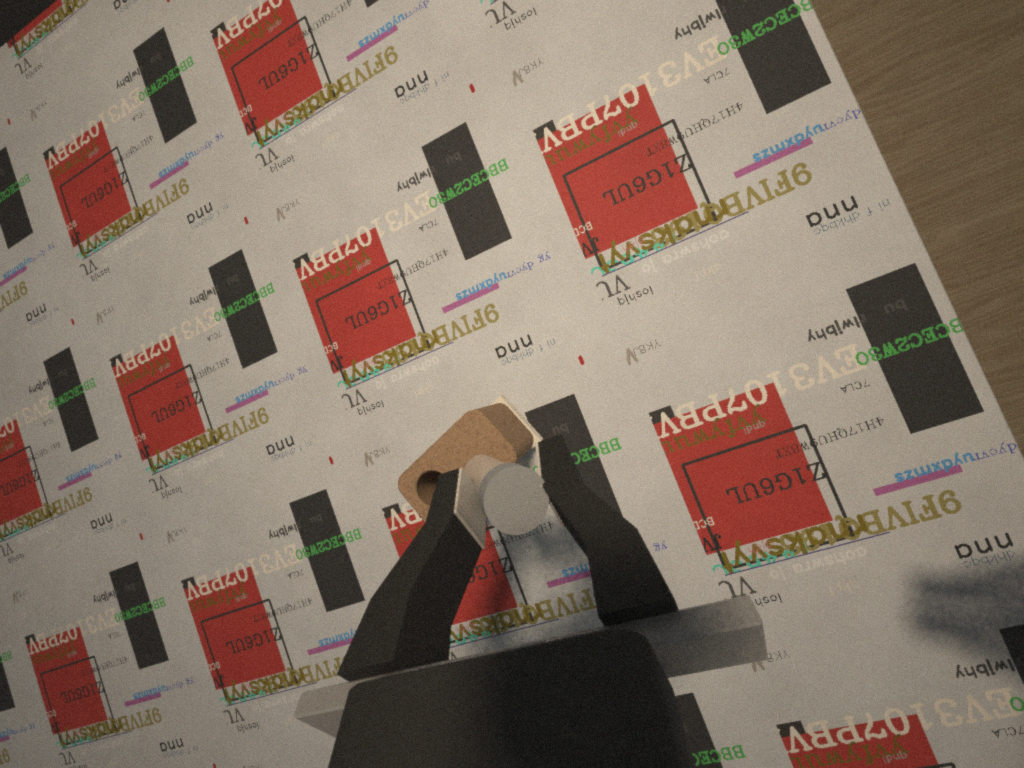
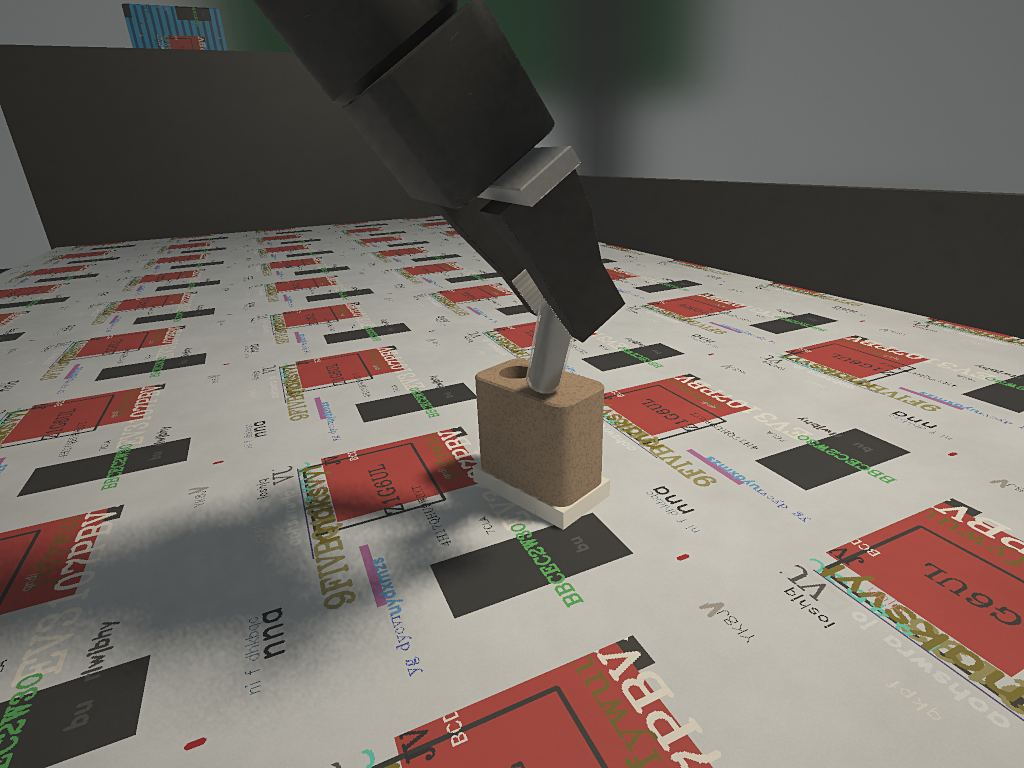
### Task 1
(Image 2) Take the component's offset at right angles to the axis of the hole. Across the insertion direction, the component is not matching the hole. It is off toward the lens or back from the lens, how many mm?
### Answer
Toward the lens, 28.7 mm.

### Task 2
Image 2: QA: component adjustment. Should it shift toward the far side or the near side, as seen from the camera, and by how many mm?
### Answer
Far side, 28.7 mm

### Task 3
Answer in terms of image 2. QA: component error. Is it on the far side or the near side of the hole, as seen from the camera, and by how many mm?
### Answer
Near side, 28.7 mm

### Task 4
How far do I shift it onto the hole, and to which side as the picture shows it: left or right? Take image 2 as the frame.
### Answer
14.0 mm to the left

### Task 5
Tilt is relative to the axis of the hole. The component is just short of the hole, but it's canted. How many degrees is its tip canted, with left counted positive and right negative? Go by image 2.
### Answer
+9°

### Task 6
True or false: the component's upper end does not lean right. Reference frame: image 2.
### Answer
false

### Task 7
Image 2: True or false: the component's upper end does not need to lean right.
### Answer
true

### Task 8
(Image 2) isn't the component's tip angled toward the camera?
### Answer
no

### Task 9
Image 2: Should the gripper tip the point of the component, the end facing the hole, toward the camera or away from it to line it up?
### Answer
Toward the camera

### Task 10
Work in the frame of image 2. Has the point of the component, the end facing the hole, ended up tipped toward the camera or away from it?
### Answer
Away from it
